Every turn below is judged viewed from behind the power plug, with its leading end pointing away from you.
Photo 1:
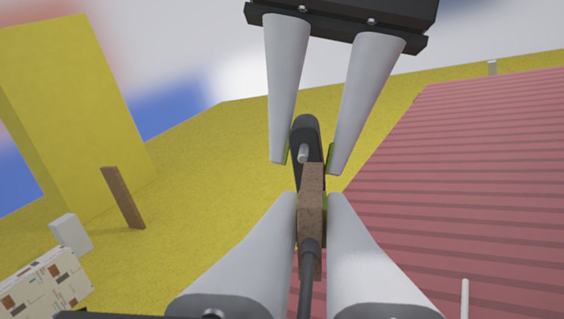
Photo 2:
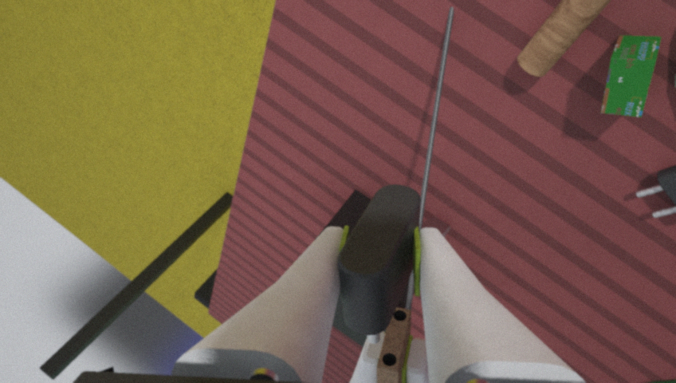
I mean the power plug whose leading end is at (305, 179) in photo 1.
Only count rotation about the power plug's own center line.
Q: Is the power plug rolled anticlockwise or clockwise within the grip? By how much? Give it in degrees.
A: 19.3° clockwise

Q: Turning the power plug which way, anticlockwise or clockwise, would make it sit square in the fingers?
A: anticlockwise
